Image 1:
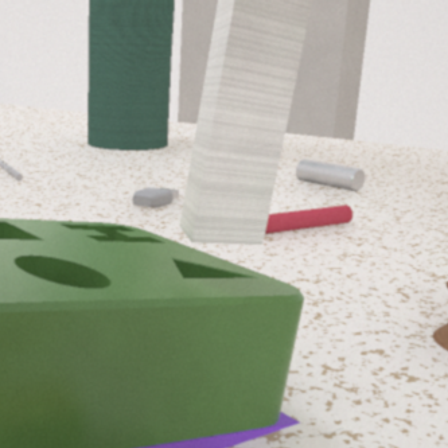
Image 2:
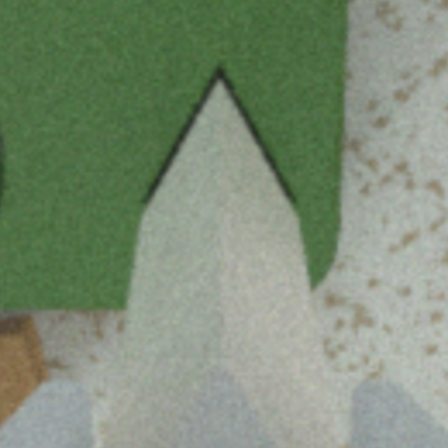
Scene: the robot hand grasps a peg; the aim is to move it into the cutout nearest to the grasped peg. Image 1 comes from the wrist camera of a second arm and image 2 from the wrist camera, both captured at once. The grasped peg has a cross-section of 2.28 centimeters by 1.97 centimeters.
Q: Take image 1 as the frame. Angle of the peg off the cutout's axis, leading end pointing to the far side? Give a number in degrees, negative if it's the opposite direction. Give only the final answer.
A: 0
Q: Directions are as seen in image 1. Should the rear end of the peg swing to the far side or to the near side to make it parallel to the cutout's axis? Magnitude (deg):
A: 0°
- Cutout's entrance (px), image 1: (204, 270)
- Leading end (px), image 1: (211, 237)
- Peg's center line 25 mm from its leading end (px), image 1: (229, 135)
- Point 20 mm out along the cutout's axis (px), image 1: (218, 191)
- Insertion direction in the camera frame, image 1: [-0.14, 0.95, 0.27]
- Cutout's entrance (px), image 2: (219, 158)
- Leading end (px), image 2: (219, 173)
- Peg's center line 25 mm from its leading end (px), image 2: (219, 221)
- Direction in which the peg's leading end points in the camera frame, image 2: [0.00, -0.46, 0.89]
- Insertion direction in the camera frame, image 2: [0.00, -0.45, 0.89]
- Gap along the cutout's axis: 8.5 mm
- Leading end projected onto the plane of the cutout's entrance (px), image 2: (219, 159)
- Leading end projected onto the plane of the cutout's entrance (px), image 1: (205, 271)
